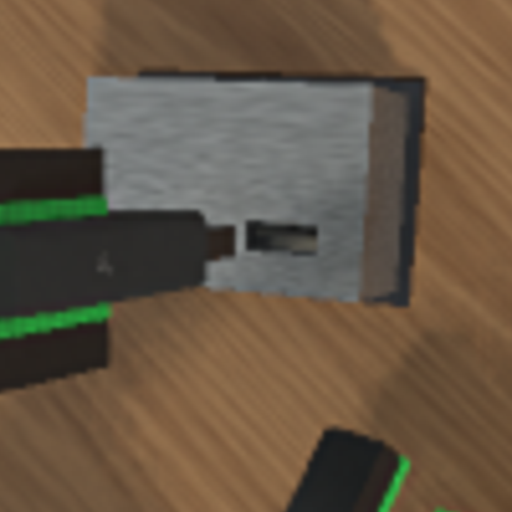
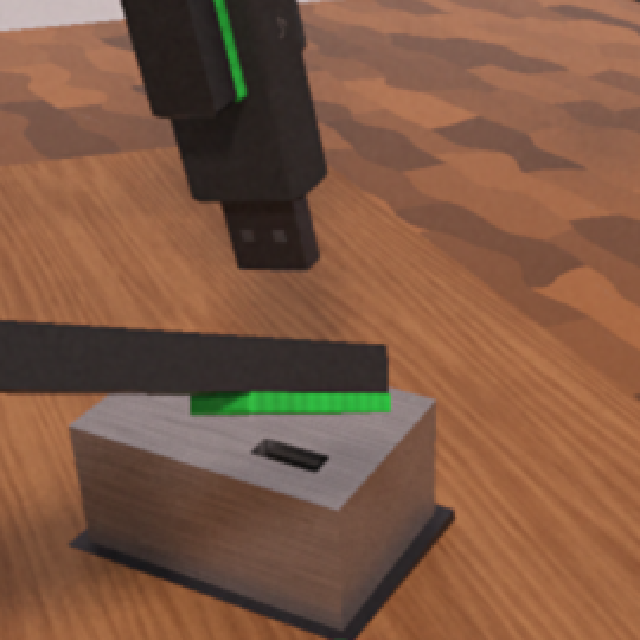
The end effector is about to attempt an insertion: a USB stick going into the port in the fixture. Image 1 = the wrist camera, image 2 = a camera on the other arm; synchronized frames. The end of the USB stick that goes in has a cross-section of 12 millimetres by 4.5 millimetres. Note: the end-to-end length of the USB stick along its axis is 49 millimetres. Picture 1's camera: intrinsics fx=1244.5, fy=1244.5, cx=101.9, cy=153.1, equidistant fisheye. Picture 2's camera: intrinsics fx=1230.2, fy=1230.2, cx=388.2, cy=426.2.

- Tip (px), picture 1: [199, 240]
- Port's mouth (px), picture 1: [280, 238]
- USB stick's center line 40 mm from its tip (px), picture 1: [9, 264]
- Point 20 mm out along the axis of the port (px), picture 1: [236, 242]
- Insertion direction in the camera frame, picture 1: [0.46, 0.03, 0.89]
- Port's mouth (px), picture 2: [289, 455]
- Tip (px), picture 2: [279, 264]
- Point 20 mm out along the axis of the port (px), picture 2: [283, 348]
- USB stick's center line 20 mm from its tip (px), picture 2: [247, 134]
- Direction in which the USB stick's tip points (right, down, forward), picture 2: [0.18, 0.83, 0.52]
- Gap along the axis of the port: 33.8 mm
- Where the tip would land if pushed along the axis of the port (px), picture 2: [291, 452]
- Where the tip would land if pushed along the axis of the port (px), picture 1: [279, 233]
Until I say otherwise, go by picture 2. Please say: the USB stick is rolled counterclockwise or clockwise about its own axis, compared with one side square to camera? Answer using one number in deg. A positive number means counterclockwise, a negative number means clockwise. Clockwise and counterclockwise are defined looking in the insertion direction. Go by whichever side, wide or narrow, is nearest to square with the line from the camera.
-33
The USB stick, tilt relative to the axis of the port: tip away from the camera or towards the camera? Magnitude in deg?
Towards, 3°
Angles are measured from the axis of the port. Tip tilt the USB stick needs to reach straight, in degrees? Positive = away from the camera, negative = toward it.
+3°
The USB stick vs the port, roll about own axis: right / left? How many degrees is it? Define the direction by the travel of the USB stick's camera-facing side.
Right, 4°
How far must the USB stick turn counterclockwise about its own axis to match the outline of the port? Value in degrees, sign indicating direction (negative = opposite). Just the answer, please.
-4
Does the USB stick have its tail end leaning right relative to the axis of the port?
No
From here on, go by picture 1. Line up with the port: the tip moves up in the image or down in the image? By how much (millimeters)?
Down, 0.8 mm
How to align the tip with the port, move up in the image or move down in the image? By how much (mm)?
Down, 0.8 mm
